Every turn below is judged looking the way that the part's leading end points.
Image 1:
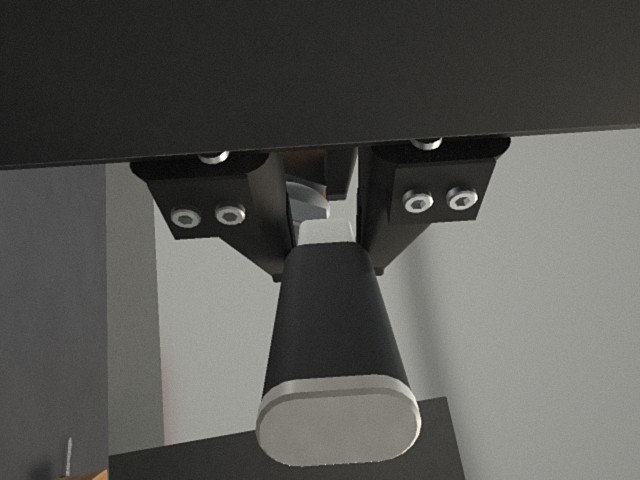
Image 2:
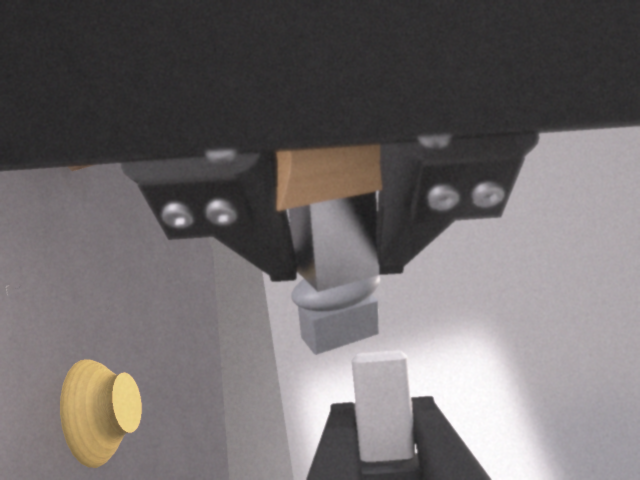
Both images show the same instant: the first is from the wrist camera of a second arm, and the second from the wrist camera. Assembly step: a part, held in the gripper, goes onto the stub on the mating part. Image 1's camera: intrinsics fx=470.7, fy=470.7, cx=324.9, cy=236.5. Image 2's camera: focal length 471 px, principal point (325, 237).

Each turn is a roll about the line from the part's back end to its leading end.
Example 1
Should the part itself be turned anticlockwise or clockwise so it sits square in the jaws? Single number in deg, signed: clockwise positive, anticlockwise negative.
25
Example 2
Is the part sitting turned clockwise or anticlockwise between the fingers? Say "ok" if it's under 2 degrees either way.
anticlockwise
